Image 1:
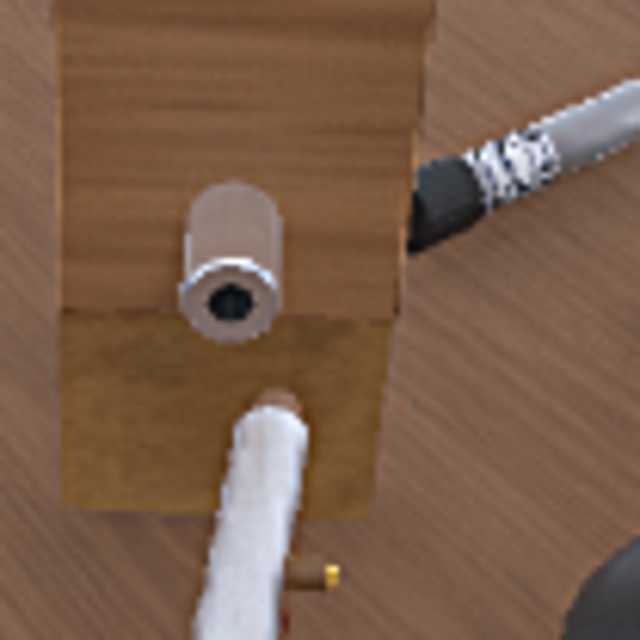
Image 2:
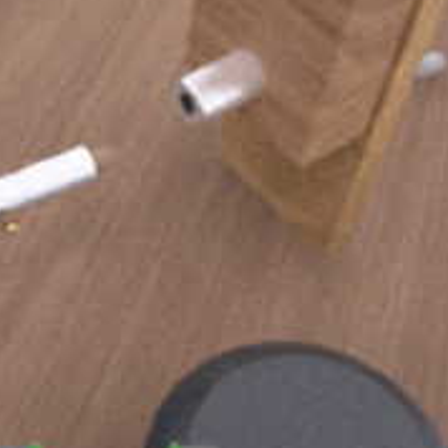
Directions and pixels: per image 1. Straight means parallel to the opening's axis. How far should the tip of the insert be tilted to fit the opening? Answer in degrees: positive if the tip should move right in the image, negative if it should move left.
-6°

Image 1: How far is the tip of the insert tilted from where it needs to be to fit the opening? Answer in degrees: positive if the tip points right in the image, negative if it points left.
+6°

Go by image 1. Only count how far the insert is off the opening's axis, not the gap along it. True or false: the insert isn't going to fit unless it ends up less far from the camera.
False

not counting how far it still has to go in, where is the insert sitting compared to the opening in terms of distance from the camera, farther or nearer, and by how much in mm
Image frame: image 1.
nearer, 3.3 mm

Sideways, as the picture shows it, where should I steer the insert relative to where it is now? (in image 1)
Further left
